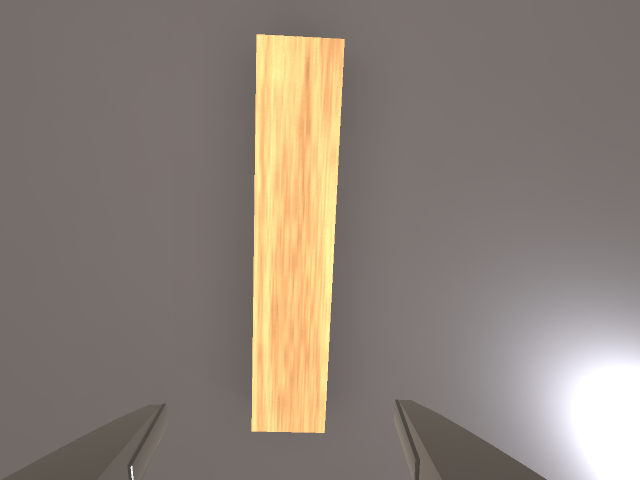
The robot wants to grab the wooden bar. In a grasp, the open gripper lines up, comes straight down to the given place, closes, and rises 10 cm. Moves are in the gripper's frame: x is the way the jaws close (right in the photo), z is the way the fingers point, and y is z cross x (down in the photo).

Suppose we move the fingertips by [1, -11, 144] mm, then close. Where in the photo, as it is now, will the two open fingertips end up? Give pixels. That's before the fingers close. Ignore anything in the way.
[244, 249] and [347, 248]

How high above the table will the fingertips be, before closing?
11 mm

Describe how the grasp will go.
It's held firmly, and lifts cleanly.

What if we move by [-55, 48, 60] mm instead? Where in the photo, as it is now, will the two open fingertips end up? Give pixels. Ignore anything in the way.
[88, 434] and [233, 431]

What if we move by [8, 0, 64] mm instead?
[236, 319] and [383, 317]

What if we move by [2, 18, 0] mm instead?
[178, 474] and [397, 469]

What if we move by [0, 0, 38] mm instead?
[201, 349] and [373, 347]
